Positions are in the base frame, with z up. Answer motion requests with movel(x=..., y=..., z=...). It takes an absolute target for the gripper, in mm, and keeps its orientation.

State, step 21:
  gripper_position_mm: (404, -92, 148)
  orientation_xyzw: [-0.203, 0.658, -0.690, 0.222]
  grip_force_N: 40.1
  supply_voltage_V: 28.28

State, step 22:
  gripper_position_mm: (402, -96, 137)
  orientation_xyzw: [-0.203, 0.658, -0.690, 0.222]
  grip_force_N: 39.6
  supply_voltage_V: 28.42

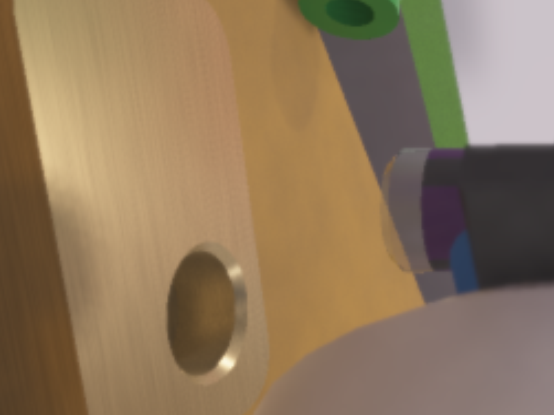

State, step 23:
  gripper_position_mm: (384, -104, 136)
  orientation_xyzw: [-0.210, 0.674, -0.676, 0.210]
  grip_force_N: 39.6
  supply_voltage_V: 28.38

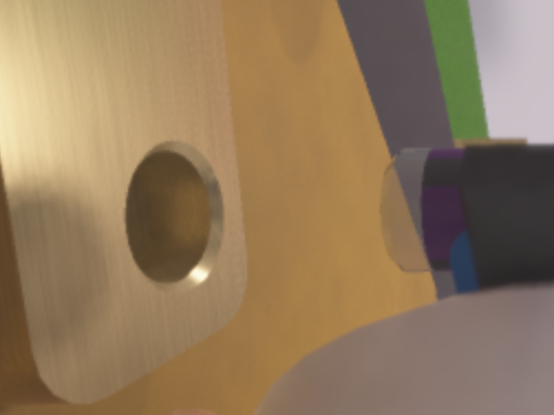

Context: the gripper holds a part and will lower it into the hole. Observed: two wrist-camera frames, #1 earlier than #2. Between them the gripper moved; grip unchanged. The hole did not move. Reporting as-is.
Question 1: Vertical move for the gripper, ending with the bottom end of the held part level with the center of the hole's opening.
movel(x=384, y=-104, z=95)
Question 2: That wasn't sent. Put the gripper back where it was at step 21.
movel(x=404, y=-92, z=148)
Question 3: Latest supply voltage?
28.38 V
